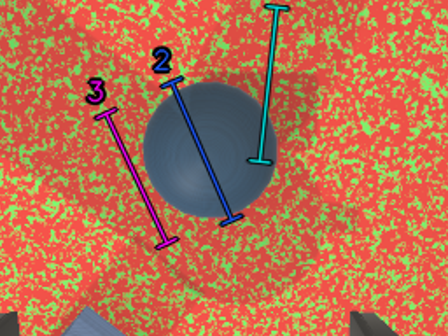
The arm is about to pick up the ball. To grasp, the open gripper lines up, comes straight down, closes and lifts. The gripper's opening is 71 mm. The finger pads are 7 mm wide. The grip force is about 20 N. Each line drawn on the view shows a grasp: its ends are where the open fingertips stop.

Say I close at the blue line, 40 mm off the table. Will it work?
Yes
